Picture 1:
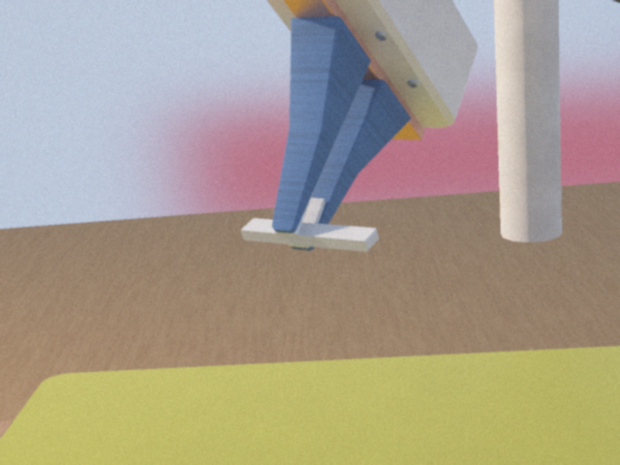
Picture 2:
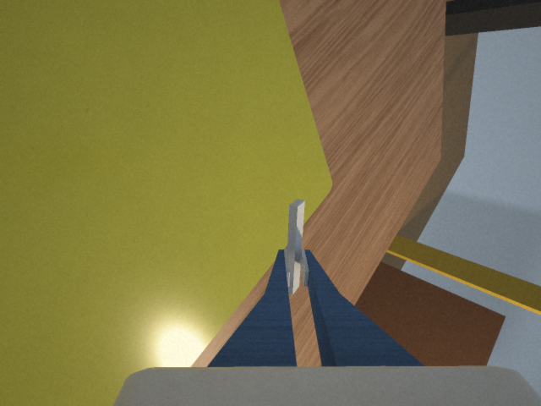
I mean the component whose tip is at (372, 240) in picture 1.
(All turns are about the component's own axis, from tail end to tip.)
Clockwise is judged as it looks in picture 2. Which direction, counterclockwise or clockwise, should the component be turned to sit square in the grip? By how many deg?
31° counterclockwise
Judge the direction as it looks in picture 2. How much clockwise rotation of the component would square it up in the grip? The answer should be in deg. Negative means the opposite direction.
-31
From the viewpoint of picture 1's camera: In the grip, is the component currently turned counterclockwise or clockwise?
Clockwise
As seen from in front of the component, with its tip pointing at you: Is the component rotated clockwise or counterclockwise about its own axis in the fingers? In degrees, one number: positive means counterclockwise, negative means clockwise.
-31
